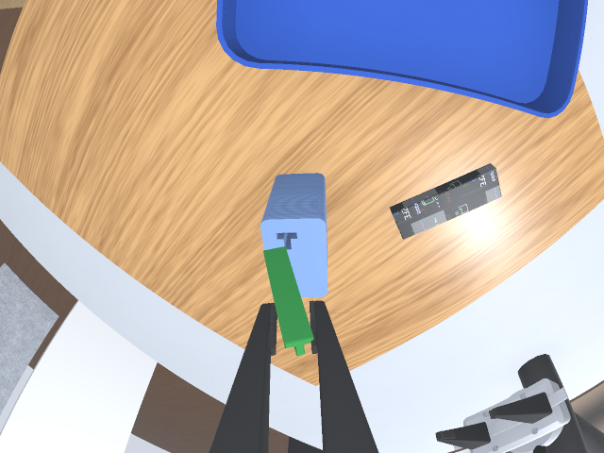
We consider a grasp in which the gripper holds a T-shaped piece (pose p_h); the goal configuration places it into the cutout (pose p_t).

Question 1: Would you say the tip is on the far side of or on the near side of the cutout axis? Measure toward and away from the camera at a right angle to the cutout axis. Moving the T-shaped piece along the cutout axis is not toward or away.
near side

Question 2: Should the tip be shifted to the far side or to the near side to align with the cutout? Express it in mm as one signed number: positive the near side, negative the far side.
-4.0

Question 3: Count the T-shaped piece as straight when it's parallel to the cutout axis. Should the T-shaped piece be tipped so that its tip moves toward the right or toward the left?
Its tip should move toward the right.

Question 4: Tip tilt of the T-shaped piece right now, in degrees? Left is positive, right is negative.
+16.5°
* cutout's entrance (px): (287, 241)
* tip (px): (275, 256)
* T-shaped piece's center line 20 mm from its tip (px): (284, 292)
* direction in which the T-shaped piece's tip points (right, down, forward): [-0.23, -0.56, 0.79]

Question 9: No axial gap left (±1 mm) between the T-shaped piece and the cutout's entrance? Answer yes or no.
no
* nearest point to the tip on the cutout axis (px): (283, 265)
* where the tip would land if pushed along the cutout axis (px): (280, 232)
